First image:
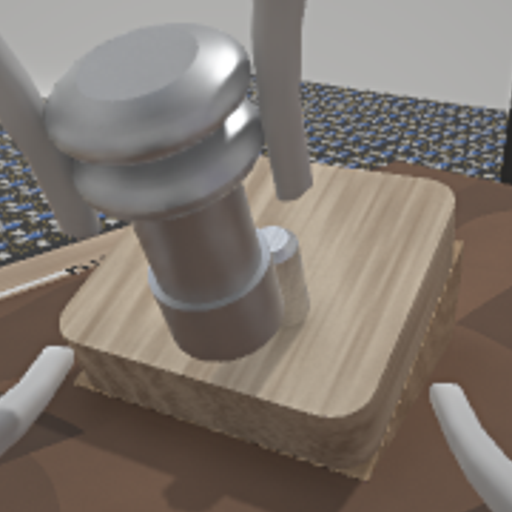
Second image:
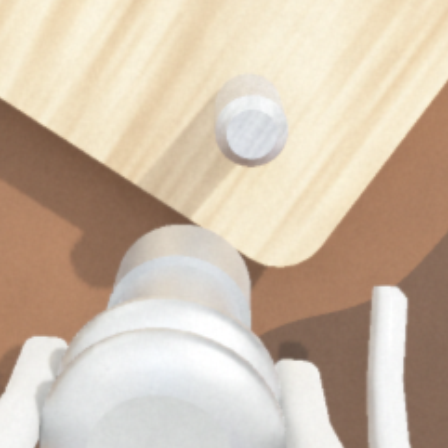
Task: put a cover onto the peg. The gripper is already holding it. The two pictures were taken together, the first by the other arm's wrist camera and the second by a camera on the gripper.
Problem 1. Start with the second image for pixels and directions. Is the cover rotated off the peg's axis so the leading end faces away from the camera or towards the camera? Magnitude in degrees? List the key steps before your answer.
If it were straight, the cover would be seen about 21° from end-on
It's seen about 22° from end-on
Its back end leans 22 - 21 = 1° away from the camera, so its leading end points towards the camera
So: Towards, 1°
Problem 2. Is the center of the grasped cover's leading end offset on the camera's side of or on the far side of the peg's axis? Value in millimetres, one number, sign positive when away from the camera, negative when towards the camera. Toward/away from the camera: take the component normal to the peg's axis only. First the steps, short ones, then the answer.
The second image: leading end at (183, 287), peg at (252, 134)
The first image: leading end at (227, 315), peg at (269, 239)
Let g be the gap along the axis, d the offset away from the second image's camera, and s the offset to the right in the second image
s ≈ -12.2 mm
In the second image it looks 24.5 mm out along the axis: 0.23 g + 0.96 d + 0.14 s = 24.5
In the first image it looks -12.9 mm out along the axis: 0.74 g - 0.67 d + 0.01 s = -12.9
Solving: g = 6.1 mm, d = 25.8 mm
So: +25.8
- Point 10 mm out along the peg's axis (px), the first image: (262, 206)
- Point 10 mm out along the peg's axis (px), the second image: (254, 148)
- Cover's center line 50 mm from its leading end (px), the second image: (163, 430)
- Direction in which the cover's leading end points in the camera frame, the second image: [0.09, -0.34, 0.93]
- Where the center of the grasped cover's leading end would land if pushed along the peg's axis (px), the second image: (183, 274)
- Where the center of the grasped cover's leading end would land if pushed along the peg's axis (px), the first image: (233, 335)
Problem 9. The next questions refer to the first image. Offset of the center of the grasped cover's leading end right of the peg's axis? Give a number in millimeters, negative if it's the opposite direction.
-13.0
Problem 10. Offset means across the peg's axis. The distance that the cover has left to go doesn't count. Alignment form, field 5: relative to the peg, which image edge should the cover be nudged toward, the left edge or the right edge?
Right edge
